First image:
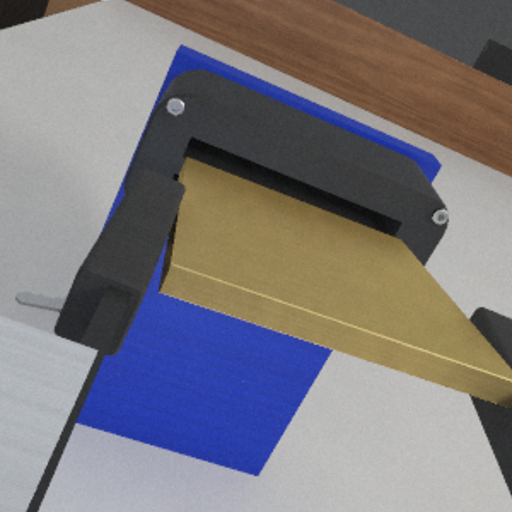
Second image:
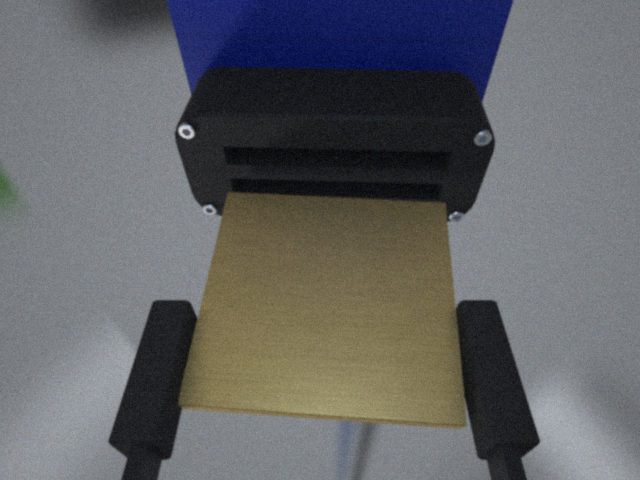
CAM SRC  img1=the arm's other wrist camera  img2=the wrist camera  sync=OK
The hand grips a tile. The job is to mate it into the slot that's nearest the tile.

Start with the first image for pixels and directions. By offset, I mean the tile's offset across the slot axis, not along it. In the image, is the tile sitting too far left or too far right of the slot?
Left
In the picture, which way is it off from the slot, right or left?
left
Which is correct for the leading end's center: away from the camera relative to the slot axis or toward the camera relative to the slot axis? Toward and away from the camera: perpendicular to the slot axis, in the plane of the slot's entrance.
Away
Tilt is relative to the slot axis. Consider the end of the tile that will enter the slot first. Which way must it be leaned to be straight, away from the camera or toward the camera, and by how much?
Toward the camera, 7°
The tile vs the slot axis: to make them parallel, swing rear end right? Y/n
No
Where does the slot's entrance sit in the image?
(295, 190)
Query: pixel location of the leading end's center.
(295, 208)
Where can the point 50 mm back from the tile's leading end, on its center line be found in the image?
(333, 295)
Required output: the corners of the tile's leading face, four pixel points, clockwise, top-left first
(186, 156), (401, 239), (393, 255), (179, 173)
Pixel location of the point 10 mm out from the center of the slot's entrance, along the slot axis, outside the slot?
(298, 206)
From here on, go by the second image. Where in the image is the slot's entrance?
(335, 189)
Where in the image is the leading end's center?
(335, 202)
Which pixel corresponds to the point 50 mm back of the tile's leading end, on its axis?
(324, 353)
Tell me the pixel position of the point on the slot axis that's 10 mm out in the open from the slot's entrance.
(334, 209)
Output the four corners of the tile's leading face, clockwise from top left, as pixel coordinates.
(227, 191), (445, 202), (441, 212), (231, 201)
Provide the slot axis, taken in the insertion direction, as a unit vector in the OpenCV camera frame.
[0.04, -0.75, 0.66]
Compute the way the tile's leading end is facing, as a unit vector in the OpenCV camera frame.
[0.07, -0.85, 0.52]
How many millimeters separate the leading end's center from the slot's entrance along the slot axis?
8.1 mm
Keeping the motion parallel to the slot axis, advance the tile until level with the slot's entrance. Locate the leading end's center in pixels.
(336, 185)
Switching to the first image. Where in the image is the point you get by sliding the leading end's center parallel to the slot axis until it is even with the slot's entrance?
(293, 195)
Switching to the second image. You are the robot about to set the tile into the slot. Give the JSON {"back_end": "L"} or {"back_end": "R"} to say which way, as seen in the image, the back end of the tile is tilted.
{"back_end": "L"}
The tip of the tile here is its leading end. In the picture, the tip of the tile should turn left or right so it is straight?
left
